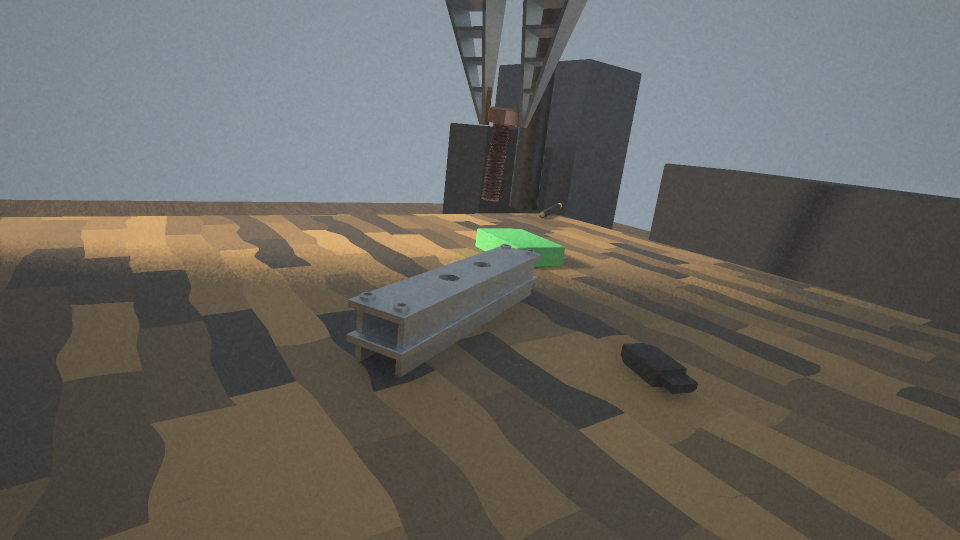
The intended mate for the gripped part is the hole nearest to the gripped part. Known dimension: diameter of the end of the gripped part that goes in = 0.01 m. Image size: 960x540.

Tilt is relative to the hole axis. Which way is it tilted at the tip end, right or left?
left
